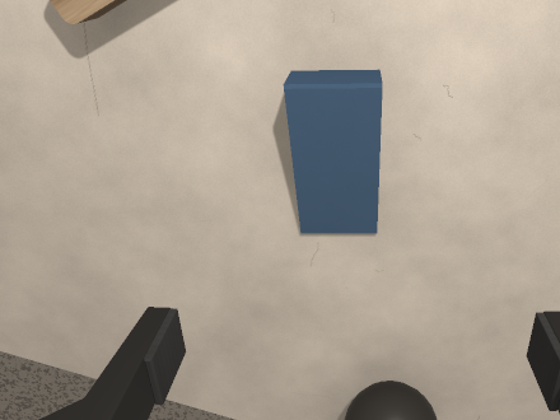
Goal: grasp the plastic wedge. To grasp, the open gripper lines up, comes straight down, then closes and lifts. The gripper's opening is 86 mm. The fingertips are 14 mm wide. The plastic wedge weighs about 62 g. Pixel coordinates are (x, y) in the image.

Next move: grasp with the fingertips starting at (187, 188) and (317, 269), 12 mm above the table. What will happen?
The fingers miss it, and close on air.
